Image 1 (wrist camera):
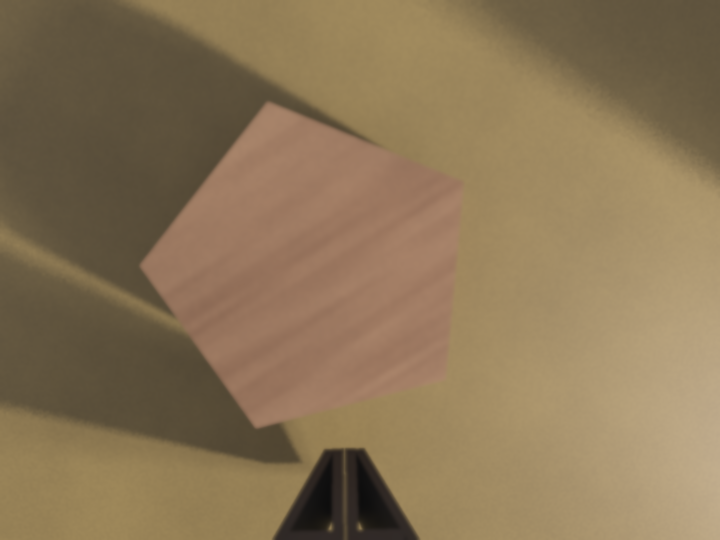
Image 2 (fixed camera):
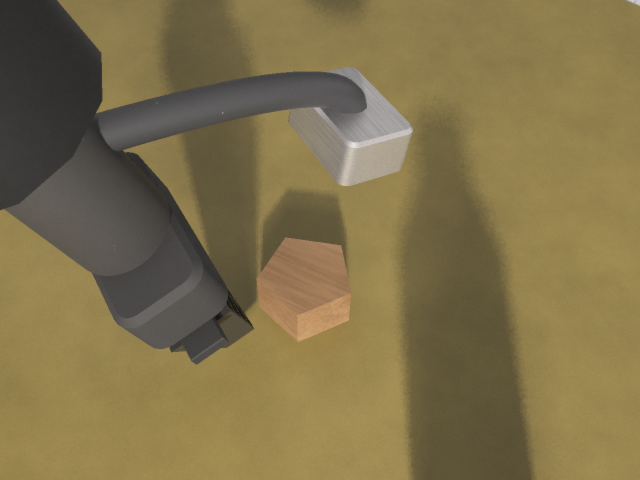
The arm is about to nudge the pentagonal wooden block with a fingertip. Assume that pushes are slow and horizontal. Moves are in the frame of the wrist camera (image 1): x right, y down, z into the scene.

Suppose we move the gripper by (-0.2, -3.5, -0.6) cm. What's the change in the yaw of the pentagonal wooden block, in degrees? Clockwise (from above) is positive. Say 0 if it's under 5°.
0

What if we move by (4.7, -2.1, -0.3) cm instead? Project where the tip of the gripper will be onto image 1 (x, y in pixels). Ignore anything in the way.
(585, 375)
